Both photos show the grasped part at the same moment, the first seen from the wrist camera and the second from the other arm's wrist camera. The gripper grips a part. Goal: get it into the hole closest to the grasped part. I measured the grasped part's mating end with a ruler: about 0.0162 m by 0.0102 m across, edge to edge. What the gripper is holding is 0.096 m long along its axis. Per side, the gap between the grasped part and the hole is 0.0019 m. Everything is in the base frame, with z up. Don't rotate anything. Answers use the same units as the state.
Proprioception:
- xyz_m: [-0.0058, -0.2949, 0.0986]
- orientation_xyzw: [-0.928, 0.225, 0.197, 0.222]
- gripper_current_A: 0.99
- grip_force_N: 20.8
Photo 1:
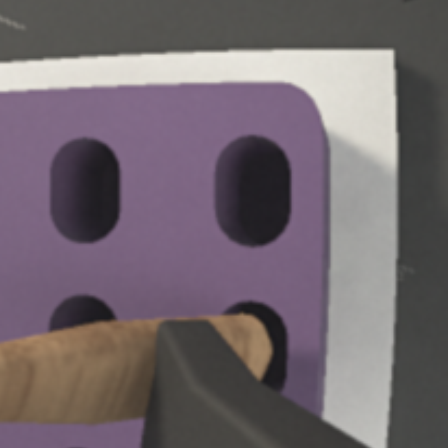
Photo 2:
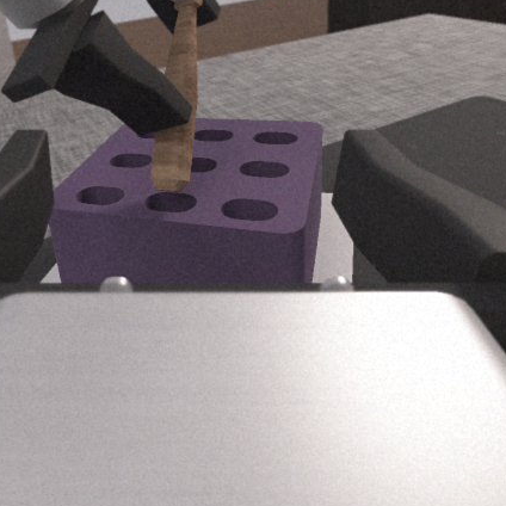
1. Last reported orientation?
[-0.928, 0.225, 0.197, 0.222]
